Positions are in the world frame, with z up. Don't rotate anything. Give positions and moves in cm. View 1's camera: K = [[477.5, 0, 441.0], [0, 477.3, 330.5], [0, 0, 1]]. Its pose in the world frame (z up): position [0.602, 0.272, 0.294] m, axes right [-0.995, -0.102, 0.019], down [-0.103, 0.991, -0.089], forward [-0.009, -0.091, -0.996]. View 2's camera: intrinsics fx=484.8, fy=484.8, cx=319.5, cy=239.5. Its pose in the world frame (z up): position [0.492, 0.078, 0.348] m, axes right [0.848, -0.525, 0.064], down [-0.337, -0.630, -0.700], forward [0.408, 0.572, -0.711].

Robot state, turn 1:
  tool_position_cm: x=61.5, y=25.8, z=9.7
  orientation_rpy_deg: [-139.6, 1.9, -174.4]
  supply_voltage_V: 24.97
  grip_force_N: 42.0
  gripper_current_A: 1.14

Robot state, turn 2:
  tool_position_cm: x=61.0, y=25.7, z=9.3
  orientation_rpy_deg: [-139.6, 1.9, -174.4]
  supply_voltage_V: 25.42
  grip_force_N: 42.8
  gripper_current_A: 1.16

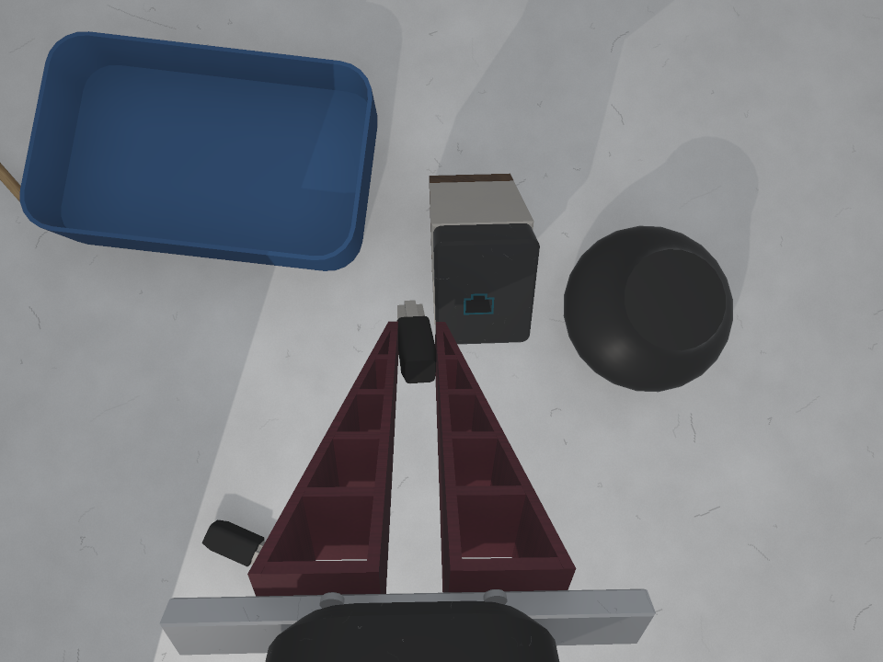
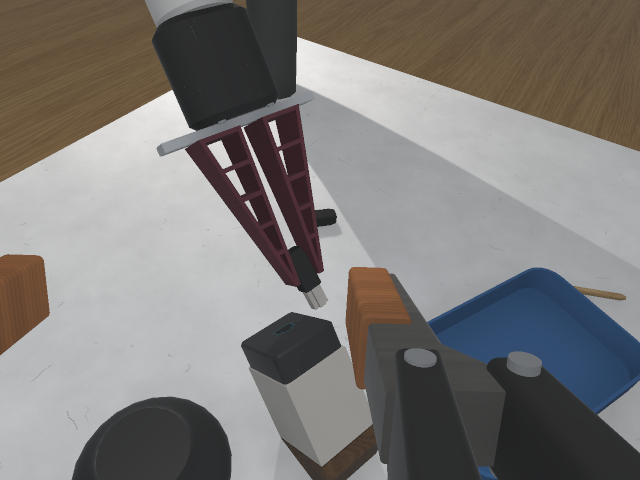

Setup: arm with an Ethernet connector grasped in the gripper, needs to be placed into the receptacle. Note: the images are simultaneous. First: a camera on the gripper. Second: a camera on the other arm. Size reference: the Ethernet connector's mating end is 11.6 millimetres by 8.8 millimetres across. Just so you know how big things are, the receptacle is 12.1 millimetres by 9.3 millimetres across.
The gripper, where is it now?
x=61.0, y=25.7, z=9.3
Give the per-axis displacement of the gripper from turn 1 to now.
x=-0.5, y=-0.1, z=-0.4
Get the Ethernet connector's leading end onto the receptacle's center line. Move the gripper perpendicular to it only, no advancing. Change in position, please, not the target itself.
x=-3.2, y=-0.5, z=0.0
